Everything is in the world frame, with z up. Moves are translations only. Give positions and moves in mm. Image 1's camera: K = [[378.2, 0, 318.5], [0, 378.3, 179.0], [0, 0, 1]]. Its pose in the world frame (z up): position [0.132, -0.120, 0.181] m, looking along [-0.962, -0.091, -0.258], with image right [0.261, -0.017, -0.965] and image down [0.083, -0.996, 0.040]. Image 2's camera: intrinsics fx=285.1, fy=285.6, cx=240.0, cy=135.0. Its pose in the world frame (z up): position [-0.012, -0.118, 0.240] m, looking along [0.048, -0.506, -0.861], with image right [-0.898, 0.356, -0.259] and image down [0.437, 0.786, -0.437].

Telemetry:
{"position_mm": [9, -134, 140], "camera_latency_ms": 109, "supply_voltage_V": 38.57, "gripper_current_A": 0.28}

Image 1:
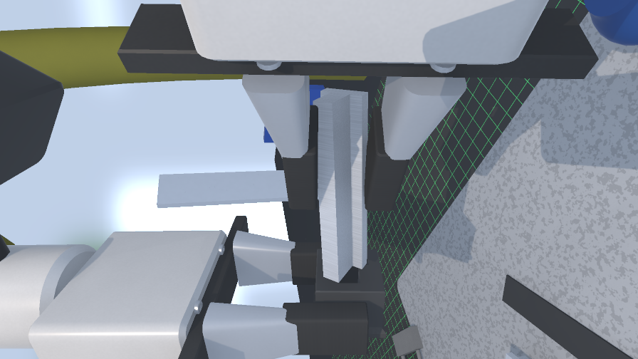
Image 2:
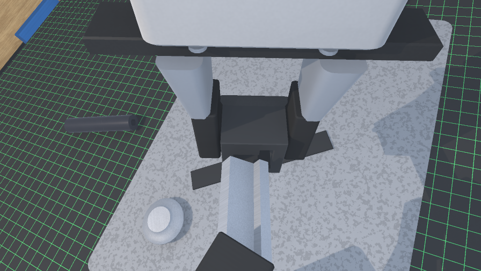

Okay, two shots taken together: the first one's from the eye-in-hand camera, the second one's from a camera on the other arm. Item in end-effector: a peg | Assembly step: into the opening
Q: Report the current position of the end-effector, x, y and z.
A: [9, -134, 140]
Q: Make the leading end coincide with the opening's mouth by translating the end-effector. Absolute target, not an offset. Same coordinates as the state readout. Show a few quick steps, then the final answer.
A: Now at [9, -134, 140]
Move by [-4, -2, -5]
x: 9 - 4 = 5
y: -134 - 2 = -136
z: 140 - 5 = 135
=> [5, -136, 135]
